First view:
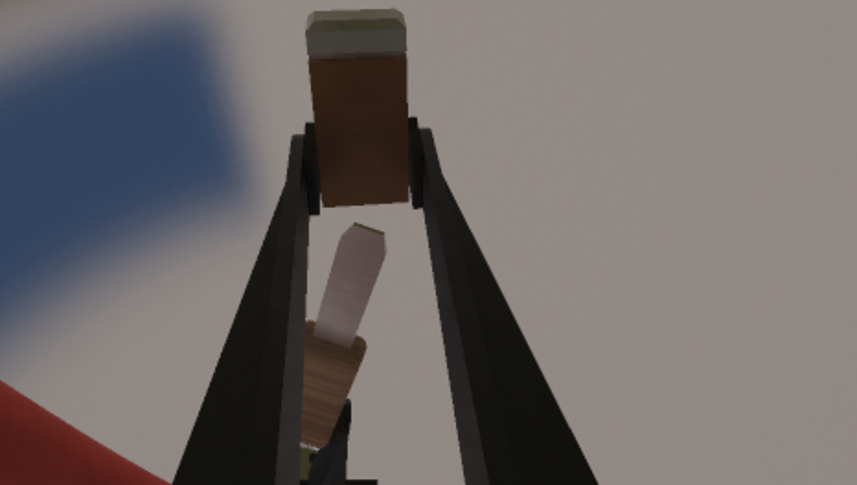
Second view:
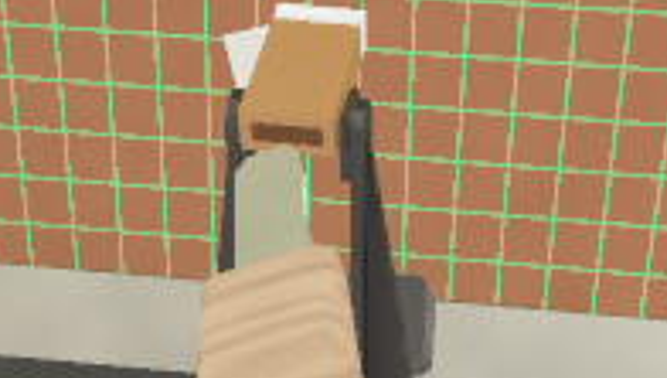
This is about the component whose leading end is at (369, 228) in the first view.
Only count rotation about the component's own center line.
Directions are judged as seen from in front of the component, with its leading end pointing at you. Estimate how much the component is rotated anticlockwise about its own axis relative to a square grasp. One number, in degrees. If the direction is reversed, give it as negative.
-17.1
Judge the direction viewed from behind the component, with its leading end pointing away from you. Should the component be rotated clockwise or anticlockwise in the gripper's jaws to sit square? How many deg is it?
17.1° clockwise
